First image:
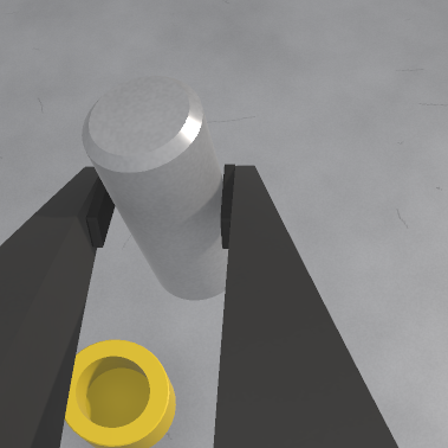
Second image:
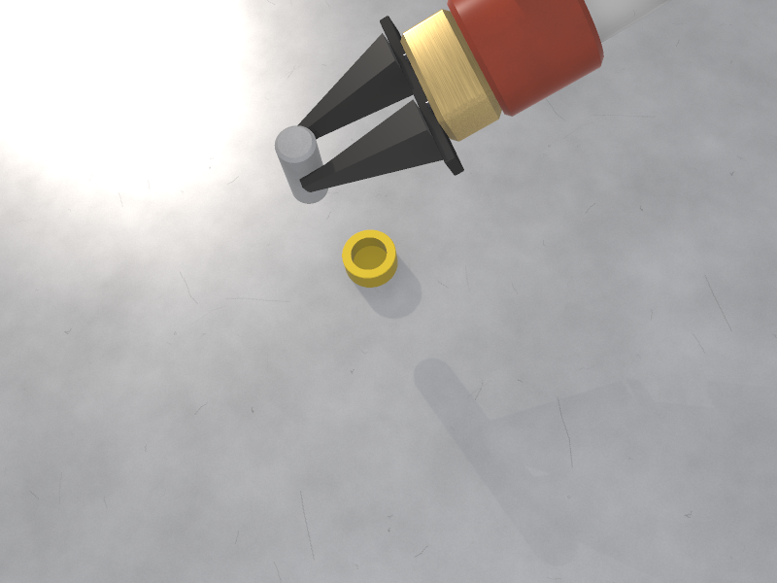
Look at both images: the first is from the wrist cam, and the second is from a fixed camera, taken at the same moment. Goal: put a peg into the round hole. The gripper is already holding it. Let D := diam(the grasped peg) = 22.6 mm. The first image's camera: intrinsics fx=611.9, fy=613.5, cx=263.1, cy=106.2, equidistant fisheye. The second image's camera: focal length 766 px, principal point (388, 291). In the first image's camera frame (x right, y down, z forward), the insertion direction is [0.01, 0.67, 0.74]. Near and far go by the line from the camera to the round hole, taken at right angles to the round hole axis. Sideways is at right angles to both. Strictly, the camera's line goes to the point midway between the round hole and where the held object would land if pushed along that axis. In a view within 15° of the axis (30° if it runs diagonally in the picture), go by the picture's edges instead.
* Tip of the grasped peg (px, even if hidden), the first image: (200, 262)
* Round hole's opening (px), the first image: (112, 391)
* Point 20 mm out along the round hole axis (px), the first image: (96, 371)
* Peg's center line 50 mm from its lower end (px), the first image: (146, 134)
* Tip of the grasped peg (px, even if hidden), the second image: (310, 188)
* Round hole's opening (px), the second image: (368, 253)
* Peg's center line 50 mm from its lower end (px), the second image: (296, 147)
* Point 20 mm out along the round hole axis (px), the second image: (364, 239)
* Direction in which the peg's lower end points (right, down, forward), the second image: [0.05, 0.31, 0.95]
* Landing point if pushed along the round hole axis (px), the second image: (323, 225)
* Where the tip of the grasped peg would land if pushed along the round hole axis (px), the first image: (214, 331)
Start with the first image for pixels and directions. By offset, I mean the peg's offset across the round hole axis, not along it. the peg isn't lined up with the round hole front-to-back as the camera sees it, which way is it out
back, away from the camera
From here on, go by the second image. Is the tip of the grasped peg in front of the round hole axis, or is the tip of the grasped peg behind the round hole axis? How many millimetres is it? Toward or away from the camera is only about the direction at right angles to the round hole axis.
Behind, 29.6 mm
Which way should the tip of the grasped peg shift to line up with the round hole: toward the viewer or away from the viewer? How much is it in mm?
Toward, 29.6 mm
